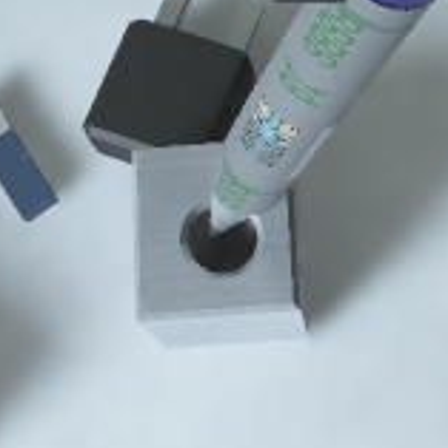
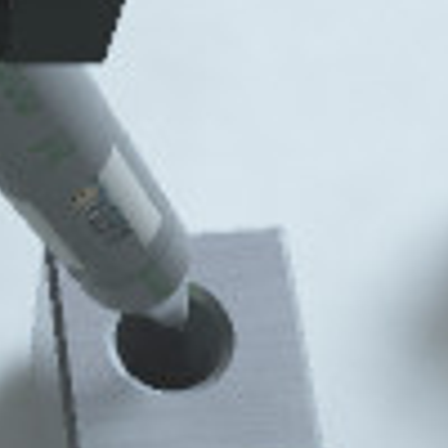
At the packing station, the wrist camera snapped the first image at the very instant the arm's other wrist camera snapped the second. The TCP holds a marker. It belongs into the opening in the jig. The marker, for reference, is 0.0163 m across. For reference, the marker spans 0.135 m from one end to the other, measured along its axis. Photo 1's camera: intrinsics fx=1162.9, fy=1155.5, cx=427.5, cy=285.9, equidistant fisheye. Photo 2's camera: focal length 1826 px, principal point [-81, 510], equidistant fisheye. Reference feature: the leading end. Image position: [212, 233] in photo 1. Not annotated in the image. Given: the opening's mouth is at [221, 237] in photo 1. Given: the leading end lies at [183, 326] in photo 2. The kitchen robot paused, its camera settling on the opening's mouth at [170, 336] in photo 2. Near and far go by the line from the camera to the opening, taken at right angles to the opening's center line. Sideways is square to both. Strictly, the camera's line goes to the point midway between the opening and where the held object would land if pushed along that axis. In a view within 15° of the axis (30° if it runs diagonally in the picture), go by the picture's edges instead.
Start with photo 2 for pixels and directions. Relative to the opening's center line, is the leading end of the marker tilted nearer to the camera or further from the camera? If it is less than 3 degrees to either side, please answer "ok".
Further
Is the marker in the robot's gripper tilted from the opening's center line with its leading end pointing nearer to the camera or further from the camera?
Further
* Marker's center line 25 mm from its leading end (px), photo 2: [148, 277]
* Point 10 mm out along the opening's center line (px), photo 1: [216, 227]
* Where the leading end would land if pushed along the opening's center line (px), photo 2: [180, 337]
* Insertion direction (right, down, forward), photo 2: [0.01, 0.30, 0.95]
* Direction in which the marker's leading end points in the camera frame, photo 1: [-0.38, 0.29, 0.88]
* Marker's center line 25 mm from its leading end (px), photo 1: [236, 195]
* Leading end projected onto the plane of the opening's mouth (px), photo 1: [214, 237]
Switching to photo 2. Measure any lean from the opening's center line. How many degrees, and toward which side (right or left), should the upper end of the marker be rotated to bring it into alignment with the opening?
16° to the right
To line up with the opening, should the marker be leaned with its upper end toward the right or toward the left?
Its upper end should be leaned toward the right.
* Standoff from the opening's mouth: 4 mm
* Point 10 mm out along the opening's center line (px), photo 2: [178, 310]
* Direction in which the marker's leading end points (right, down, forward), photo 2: [0.33, 0.18, 0.92]
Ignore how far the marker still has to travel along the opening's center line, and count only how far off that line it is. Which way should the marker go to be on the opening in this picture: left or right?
left
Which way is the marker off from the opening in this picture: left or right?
right
